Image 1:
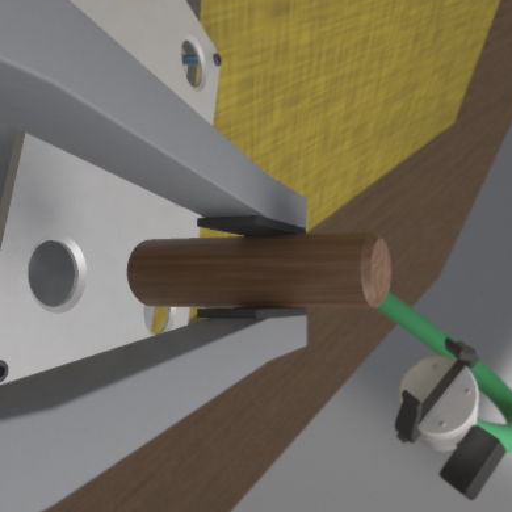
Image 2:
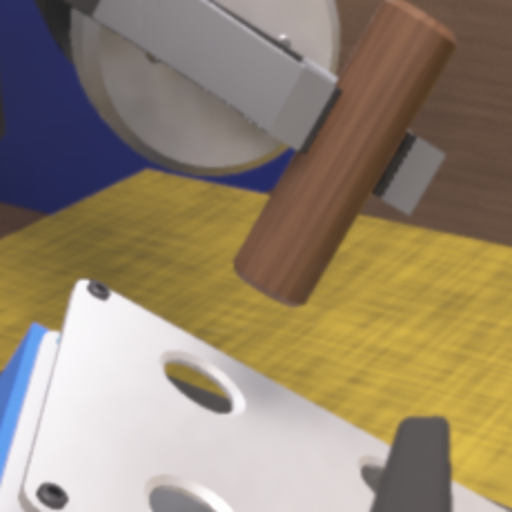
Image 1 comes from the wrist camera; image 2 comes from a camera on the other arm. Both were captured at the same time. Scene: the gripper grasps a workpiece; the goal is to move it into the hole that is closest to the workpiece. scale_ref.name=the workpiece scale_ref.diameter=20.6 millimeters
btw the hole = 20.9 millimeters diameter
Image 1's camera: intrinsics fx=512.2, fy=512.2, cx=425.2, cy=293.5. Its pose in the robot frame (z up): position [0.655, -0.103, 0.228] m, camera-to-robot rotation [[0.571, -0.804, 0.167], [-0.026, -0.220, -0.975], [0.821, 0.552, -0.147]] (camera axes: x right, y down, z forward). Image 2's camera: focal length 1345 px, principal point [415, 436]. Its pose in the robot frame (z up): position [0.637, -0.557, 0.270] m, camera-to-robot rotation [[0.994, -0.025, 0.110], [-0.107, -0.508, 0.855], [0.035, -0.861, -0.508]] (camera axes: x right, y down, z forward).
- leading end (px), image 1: [148, 273]
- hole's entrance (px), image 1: [59, 273]
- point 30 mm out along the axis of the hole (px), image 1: [153, 275]
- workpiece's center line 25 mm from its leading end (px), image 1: [219, 272]
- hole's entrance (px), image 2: [202, 382]
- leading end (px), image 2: [265, 289]
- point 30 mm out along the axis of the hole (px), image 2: [266, 291]
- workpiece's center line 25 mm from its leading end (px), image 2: [316, 201]
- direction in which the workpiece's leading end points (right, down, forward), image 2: [-0.52, 0.84, 0.18]
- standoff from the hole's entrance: 29.4 mm
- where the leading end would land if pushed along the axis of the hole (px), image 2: [203, 379]
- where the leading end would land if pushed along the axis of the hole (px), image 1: [54, 271]
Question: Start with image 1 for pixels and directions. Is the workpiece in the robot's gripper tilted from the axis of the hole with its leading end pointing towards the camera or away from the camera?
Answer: away
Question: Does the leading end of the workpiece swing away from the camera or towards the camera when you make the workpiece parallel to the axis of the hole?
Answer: towards
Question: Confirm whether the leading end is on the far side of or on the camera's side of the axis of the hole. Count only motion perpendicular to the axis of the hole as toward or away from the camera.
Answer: camera's side
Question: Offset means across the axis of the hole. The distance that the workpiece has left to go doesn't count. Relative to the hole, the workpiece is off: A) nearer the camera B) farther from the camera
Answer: A
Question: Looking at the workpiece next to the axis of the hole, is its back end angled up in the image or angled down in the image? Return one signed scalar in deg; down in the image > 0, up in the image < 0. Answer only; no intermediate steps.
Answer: -1
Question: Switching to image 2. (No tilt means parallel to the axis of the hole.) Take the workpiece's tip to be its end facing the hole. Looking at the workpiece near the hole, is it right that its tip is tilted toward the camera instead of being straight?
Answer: Yes
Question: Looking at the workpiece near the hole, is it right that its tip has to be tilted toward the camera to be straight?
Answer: No
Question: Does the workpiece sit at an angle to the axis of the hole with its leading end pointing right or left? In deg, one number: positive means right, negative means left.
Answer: 5
